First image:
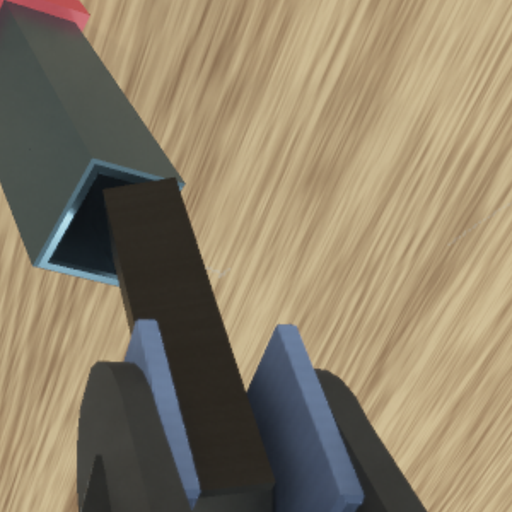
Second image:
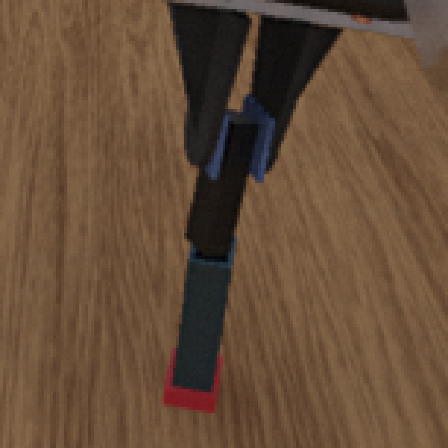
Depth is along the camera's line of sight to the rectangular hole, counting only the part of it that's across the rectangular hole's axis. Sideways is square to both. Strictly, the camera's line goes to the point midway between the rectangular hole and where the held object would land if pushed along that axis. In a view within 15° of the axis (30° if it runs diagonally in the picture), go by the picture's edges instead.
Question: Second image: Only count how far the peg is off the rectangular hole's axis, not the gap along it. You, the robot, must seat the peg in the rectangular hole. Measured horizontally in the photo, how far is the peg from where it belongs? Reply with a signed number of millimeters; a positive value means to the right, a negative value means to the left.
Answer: -1.7 mm
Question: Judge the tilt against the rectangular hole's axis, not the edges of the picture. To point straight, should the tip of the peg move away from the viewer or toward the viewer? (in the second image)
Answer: away
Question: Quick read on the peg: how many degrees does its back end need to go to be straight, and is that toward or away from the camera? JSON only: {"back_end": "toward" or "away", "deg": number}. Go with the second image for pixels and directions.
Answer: {"back_end": "toward", "deg": 10}
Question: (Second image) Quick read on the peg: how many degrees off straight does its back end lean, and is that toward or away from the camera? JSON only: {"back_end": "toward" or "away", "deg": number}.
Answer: {"back_end": "away", "deg": 10}
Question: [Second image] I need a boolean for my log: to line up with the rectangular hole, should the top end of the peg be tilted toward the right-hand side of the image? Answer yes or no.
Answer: no
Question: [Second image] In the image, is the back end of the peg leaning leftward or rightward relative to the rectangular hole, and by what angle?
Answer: Rightward, 4°
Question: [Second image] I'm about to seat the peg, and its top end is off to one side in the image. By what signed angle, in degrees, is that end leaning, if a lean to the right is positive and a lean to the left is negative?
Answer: 4°
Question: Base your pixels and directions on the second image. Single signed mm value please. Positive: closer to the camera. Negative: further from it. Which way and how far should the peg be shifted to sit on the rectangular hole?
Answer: -3.6
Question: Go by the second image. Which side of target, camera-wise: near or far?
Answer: Near.
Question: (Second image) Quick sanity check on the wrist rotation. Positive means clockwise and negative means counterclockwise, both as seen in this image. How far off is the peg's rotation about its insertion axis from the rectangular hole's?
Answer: -35°
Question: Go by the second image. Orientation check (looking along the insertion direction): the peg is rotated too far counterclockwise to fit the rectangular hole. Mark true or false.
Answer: True
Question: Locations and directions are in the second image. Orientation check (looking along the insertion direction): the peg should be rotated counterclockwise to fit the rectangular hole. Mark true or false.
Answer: False
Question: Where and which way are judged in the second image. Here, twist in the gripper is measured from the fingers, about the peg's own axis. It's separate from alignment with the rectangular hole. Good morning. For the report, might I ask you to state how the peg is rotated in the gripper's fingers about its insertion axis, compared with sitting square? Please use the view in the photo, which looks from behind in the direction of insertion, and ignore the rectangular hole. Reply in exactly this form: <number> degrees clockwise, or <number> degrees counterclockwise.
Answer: 16 degrees counterclockwise
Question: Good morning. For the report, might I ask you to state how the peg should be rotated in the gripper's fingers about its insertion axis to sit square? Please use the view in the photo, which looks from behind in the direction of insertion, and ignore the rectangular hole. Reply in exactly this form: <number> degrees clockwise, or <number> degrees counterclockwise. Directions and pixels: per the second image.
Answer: 16 degrees clockwise
